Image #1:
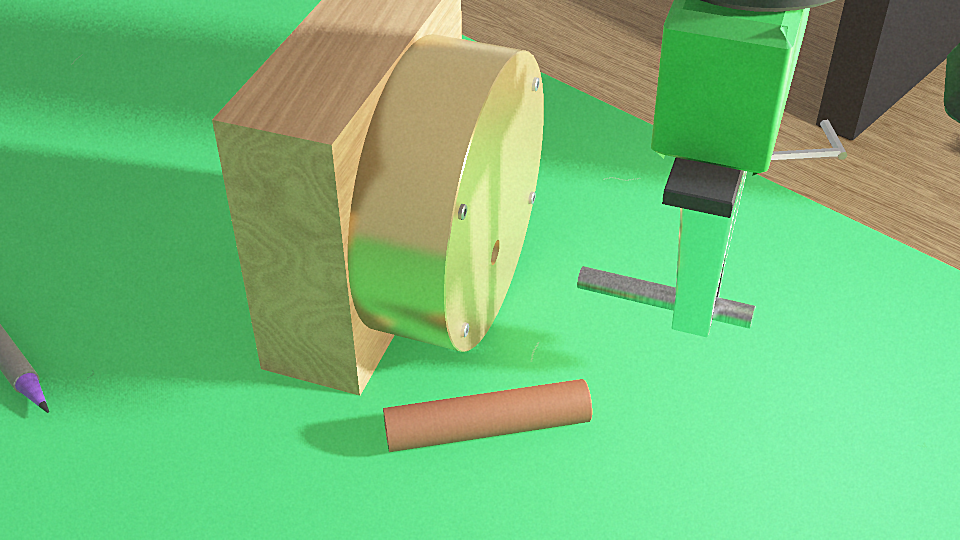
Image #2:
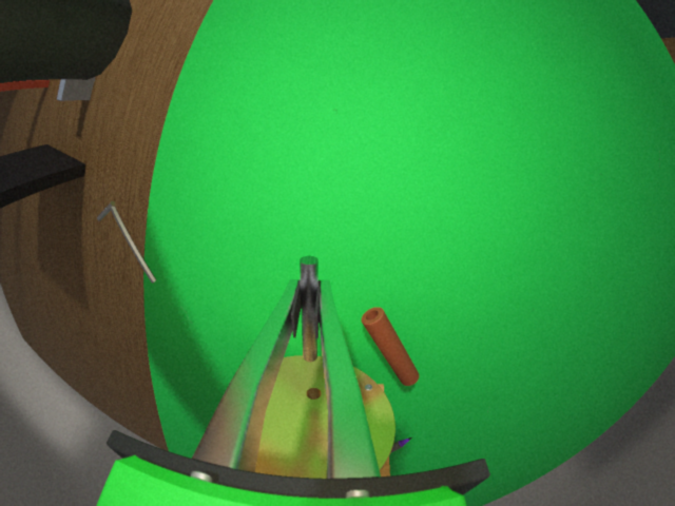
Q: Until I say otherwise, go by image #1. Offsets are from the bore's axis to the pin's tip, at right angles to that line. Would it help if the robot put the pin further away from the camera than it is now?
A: No
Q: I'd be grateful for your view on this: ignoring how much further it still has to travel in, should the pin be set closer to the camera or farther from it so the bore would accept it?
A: closer
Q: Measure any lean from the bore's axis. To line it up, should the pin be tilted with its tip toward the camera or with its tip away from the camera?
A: Tilt it 2° with its tip toward the camera.
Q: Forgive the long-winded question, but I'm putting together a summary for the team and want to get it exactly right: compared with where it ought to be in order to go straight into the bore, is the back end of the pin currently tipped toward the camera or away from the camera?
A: Toward
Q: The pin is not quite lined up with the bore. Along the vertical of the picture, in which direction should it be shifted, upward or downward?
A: Upward
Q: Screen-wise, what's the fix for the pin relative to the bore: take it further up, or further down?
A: Take it further up on the screen.
